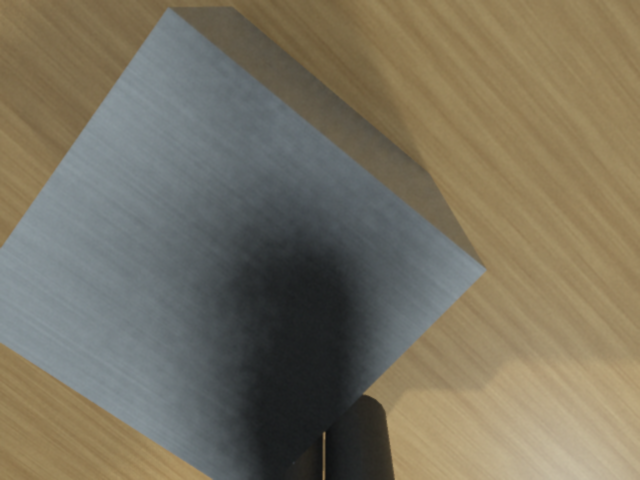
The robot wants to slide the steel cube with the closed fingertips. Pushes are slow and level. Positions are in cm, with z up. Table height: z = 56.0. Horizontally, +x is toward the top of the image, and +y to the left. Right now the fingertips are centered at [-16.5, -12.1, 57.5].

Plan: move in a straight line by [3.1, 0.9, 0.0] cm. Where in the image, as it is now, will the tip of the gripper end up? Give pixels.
[272, 289]

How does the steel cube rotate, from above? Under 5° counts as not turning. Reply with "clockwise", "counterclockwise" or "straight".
clockwise
